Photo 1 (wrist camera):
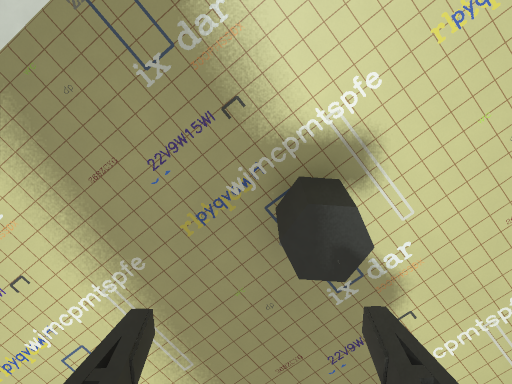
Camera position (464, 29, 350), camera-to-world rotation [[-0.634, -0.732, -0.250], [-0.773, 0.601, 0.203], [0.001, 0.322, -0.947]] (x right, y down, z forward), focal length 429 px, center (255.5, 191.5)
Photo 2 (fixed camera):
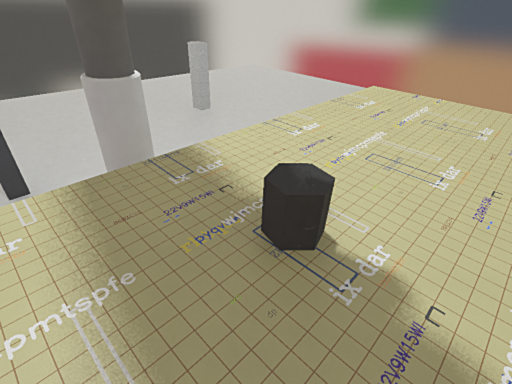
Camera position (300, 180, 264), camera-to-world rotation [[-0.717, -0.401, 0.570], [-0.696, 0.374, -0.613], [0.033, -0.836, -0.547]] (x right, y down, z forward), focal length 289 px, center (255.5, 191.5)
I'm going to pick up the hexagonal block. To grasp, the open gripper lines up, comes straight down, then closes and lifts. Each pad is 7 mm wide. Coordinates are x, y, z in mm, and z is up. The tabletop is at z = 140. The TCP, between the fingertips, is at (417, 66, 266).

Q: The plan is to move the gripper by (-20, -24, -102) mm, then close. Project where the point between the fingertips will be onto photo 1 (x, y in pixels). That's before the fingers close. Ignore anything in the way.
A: (326, 185)

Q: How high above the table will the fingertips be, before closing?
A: 24 mm

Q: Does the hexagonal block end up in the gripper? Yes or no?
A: No

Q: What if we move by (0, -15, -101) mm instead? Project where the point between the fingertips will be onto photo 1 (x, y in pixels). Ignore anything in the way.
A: (282, 165)
